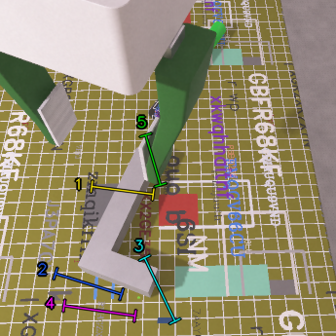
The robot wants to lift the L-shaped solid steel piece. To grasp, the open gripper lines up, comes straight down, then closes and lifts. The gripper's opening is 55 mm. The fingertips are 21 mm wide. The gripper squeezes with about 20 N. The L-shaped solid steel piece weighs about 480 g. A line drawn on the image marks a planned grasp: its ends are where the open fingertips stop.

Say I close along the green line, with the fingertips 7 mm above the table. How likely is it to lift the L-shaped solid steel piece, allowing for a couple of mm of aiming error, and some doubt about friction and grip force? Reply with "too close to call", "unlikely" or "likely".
unlikely
